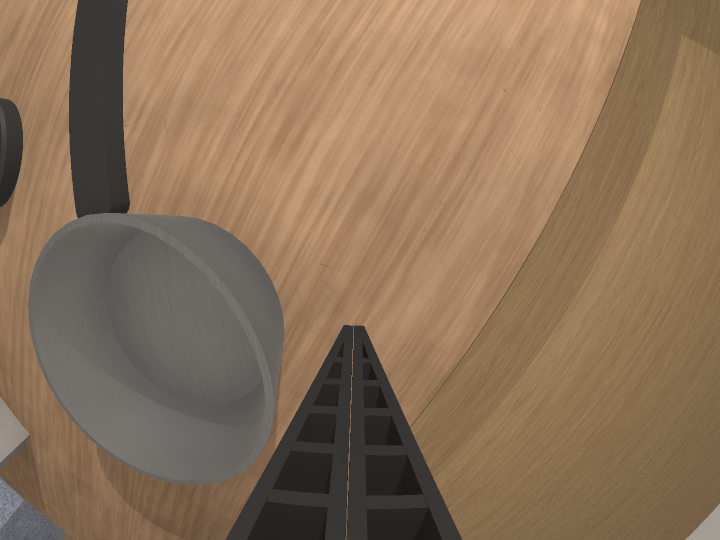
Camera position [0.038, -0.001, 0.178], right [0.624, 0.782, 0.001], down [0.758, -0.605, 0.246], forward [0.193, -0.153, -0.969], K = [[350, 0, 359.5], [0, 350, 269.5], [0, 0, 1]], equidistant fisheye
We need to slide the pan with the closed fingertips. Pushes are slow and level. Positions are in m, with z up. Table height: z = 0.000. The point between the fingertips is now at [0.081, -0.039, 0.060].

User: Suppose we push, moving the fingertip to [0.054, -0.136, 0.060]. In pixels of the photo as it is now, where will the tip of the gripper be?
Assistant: [158, 406]

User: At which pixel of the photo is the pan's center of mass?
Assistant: [162, 325]

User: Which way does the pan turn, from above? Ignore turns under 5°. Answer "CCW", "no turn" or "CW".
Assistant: CW

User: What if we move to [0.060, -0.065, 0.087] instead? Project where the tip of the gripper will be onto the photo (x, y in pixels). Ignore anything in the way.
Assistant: [244, 374]

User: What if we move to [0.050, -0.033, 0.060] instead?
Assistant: [310, 269]

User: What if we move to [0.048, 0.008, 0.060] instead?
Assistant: [401, 189]

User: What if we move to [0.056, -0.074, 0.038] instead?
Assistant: [257, 323]
